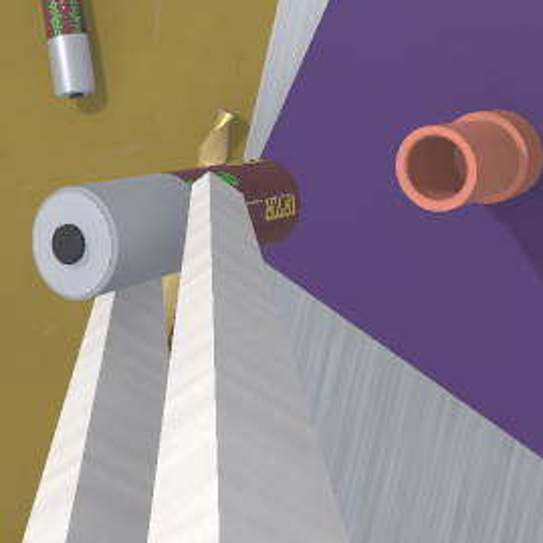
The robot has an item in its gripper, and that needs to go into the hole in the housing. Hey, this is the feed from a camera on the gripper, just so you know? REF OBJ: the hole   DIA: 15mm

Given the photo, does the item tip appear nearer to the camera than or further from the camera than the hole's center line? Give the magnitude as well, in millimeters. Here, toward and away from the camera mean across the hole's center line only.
1 mm further
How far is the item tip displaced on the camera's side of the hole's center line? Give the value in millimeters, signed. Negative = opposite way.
-1
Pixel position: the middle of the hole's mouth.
[435, 168]
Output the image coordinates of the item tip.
[264, 201]
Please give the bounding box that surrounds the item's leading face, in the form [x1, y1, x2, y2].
[228, 158, 301, 244]
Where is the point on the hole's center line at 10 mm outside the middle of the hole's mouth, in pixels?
[420, 171]
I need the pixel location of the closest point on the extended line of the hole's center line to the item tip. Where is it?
[268, 206]
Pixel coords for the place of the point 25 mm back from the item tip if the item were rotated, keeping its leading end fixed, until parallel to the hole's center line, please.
[181, 219]
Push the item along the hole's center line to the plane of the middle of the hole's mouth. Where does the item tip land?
[432, 164]
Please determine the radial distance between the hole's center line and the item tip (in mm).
1
